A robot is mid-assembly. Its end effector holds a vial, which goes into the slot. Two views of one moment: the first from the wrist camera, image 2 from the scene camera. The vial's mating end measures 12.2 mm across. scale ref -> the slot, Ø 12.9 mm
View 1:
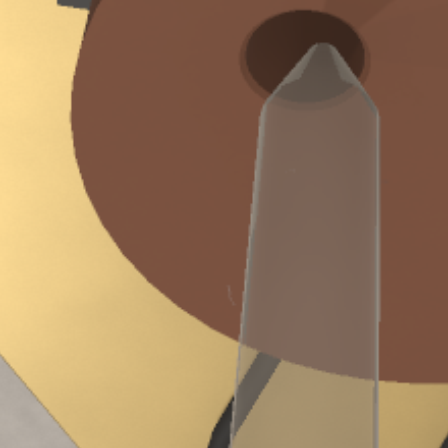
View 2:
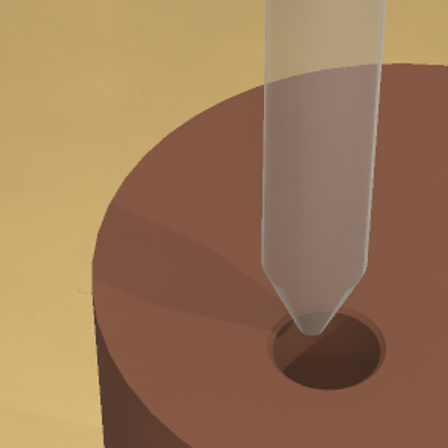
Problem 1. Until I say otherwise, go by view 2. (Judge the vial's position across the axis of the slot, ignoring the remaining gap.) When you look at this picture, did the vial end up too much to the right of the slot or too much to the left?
left
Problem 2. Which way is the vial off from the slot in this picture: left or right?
left
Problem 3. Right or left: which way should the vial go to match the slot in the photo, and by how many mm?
Right, 1.9 mm
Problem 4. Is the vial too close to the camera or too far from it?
Too far
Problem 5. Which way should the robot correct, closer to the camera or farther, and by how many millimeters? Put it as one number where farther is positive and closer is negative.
-2.0 mm
